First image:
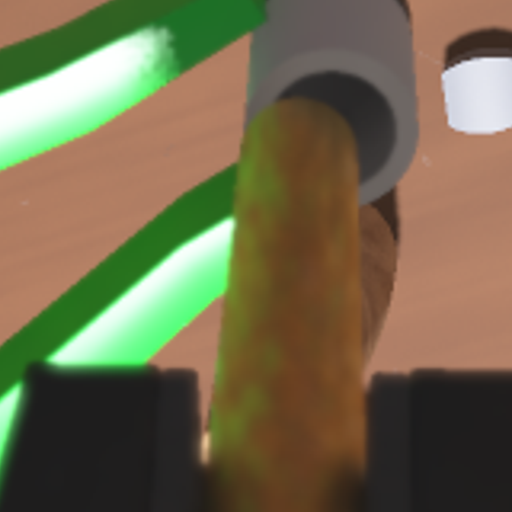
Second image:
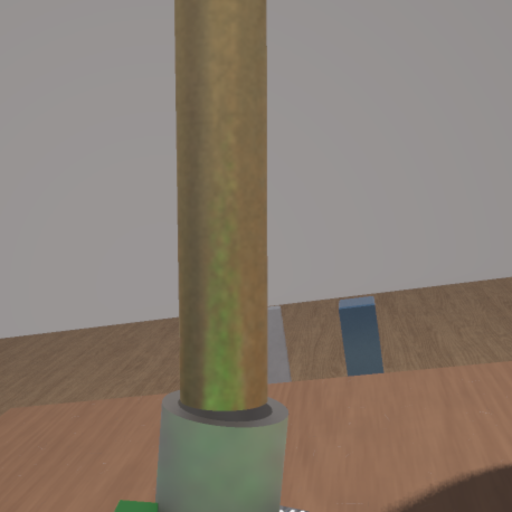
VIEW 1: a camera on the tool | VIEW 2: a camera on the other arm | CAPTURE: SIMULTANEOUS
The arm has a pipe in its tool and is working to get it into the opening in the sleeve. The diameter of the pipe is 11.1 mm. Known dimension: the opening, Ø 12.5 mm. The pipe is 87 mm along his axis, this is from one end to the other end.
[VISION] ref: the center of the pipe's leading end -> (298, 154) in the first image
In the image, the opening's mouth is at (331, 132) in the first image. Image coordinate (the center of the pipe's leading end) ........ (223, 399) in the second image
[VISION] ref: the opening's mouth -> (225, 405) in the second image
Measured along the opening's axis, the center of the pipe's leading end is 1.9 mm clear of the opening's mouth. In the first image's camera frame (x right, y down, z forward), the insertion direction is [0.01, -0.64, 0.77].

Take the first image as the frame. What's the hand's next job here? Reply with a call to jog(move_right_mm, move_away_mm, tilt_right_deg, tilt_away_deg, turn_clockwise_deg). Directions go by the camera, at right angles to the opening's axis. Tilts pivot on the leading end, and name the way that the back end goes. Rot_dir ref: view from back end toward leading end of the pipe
jog(3.1, -1.4, 0, 6, 0)
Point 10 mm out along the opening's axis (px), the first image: (331, 182)
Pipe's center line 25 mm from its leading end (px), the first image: (293, 266)
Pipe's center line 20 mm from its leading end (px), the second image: (222, 241)
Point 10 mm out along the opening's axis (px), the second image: (231, 331)
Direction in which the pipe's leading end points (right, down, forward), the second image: [0.02, 0.99, 0.10]
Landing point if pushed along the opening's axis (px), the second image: (222, 413)
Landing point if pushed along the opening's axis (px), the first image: (298, 145)

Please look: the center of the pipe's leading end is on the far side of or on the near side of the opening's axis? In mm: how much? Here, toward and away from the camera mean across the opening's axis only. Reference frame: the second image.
3.4 mm to the near side

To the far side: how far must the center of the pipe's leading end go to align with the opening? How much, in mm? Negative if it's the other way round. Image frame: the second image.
3.4
